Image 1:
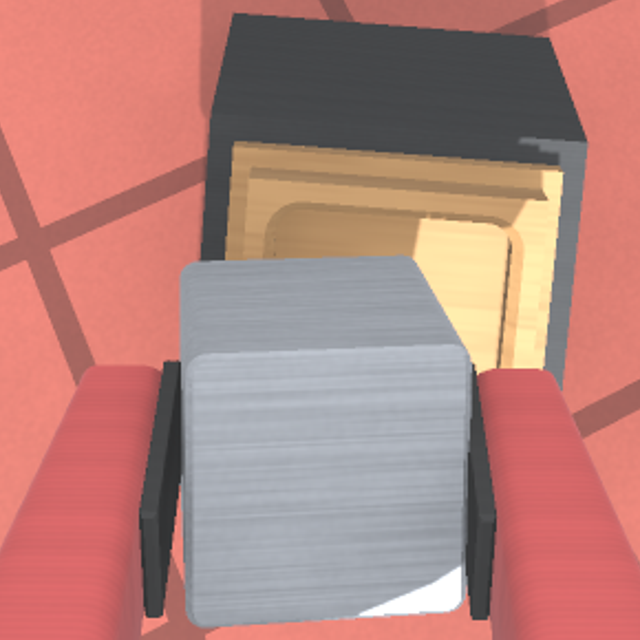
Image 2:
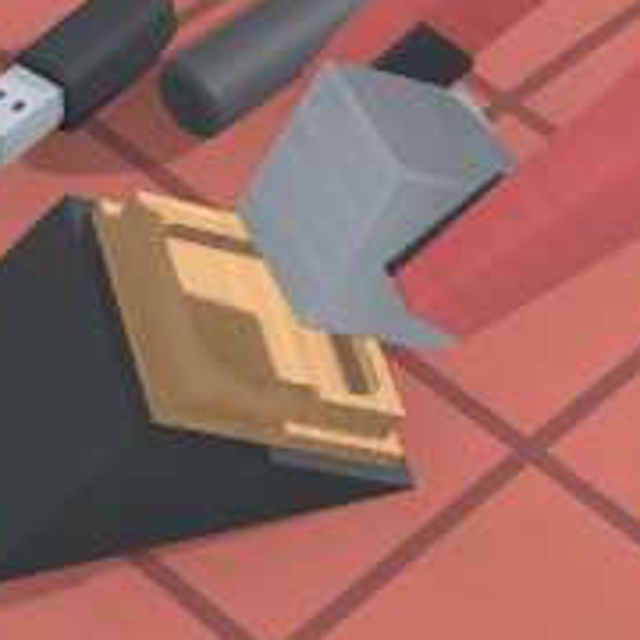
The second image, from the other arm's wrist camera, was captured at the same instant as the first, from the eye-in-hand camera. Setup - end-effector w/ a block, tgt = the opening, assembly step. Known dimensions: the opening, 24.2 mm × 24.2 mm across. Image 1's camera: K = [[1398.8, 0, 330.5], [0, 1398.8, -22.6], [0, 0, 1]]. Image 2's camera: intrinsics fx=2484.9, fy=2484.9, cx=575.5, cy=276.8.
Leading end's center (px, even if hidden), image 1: (299, 371)
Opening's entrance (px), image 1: (386, 334)
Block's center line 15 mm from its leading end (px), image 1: (318, 443)
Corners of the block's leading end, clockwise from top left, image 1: (185, 265), (411, 259), (407, 472), (186, 483)
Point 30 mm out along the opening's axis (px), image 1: (402, 473)
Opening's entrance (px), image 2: (270, 303)
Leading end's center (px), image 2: (340, 282)
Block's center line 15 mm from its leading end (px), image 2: (403, 183)
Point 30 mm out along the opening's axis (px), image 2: (402, 130)
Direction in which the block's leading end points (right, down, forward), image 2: [-0.52, 0.76, 0.40]
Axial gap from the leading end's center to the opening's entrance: 12.8 mm
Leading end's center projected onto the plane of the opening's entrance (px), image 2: (284, 354)
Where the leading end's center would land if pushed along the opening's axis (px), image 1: (301, 320)
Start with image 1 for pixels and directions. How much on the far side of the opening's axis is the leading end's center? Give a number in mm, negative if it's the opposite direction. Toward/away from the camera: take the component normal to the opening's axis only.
-1.7
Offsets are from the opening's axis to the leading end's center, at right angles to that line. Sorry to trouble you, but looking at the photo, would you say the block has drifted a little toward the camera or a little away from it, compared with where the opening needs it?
toward
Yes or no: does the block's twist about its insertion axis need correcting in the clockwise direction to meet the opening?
Yes
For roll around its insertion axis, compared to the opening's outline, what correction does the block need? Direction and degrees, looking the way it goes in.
Clockwise 4°
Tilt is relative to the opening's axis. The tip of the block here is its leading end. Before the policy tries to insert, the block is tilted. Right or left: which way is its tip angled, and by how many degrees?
Left, 7 degrees
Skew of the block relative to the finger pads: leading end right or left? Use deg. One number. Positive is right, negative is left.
-7
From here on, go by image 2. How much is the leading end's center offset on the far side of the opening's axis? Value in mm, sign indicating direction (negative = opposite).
-7.2
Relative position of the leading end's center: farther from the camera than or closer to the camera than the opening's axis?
Closer
